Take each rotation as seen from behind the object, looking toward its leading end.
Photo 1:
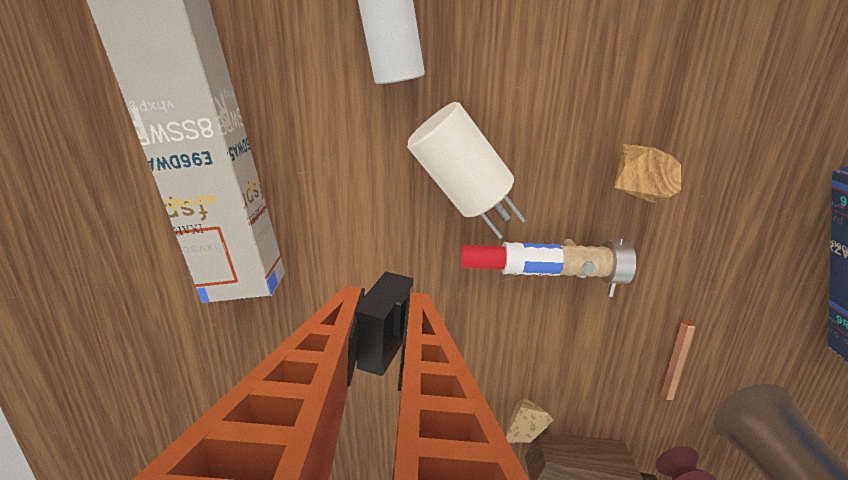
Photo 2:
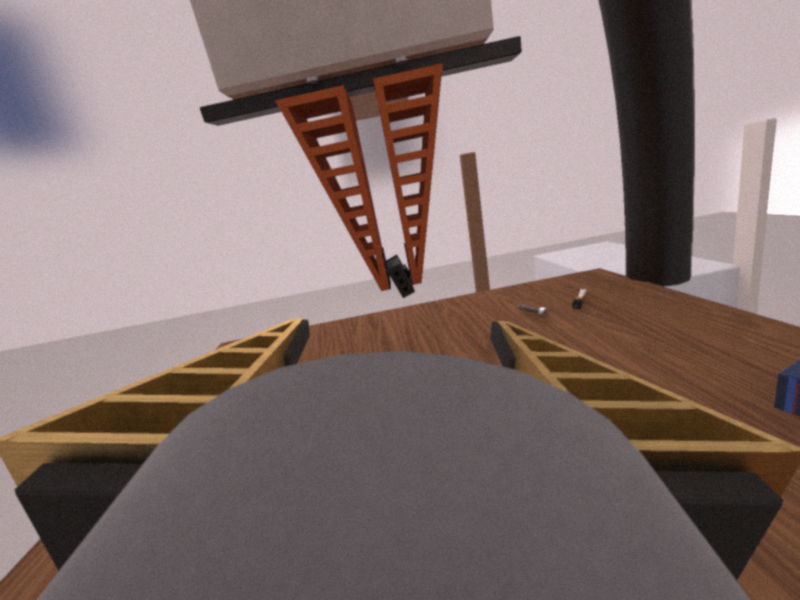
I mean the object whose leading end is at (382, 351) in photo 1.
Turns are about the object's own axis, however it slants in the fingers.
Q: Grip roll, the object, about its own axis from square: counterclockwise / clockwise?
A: clockwise
